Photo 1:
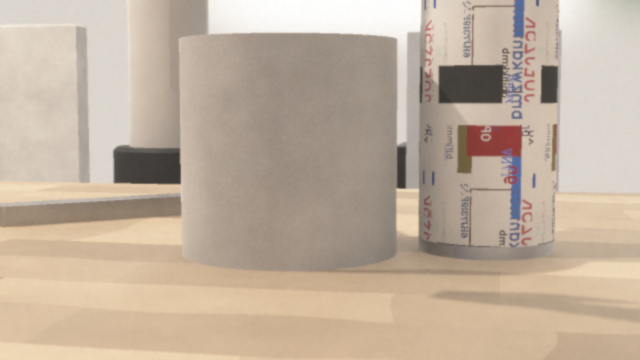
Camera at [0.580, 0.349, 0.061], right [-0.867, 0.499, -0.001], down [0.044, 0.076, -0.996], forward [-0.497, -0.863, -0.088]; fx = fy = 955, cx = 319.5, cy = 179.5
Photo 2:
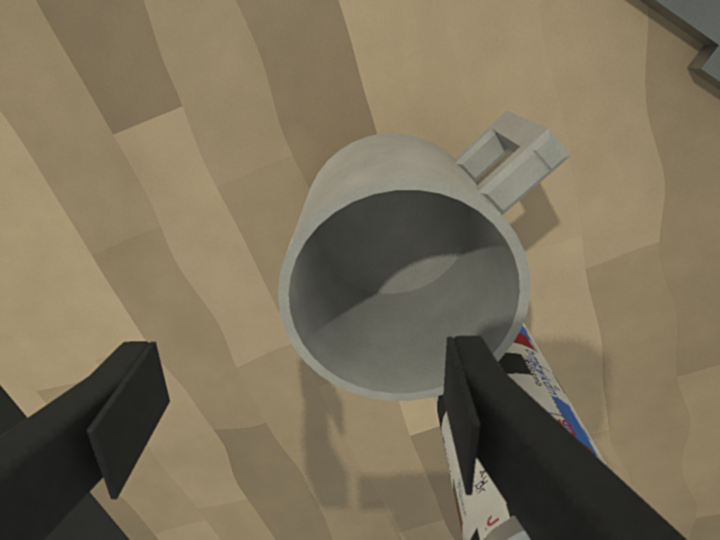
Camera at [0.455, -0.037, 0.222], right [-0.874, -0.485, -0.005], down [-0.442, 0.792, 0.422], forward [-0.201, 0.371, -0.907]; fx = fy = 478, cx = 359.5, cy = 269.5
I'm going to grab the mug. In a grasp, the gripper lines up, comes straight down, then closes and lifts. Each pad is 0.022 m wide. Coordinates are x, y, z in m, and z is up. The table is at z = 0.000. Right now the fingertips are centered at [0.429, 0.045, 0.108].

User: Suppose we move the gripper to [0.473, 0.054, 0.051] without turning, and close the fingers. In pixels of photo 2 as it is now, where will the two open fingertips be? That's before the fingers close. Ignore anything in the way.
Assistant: [102, 253] and [313, 248]

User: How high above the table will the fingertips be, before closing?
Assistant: 0.051 m

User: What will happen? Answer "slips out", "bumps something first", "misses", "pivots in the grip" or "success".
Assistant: success

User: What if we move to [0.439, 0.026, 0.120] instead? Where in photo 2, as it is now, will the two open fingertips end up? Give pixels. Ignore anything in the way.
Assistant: [131, 331] and [459, 325]

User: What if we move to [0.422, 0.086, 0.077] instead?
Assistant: [175, 405] and [387, 401]

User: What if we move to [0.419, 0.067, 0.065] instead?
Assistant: [210, 355] and [418, 351]

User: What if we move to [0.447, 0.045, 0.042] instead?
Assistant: [180, 255] and [381, 251]

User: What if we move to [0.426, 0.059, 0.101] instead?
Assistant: [164, 393] and [424, 389]

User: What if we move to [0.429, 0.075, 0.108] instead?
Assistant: [132, 439] and [392, 435]

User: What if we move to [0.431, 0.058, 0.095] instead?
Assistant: [160, 374] and [411, 370]

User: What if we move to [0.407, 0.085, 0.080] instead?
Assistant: [210, 423] and [423, 420]
